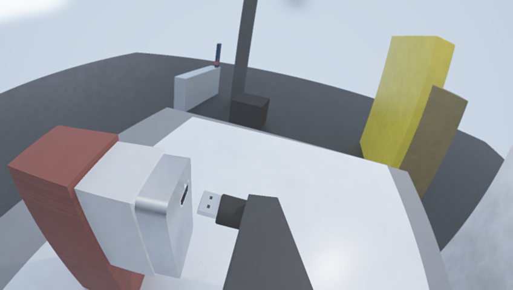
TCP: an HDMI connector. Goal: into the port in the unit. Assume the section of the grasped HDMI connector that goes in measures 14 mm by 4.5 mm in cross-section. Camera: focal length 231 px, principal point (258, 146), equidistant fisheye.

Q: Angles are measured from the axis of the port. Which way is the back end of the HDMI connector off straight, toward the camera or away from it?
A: Away from the camera, by 5°.
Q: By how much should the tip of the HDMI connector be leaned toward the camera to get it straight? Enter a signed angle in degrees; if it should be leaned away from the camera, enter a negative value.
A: -5°
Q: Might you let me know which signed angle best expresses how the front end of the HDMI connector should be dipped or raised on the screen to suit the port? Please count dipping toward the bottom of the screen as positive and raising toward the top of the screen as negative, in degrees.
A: +8°
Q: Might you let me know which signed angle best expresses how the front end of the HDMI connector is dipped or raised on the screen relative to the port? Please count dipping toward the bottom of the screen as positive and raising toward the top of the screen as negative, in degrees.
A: -8°
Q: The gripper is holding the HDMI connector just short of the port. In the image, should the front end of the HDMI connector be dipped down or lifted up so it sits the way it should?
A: down
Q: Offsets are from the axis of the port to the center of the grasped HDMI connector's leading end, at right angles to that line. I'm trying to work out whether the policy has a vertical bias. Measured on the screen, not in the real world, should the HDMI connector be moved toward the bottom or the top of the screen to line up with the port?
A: Top
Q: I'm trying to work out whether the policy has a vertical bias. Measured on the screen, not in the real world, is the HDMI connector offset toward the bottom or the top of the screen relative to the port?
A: Bottom
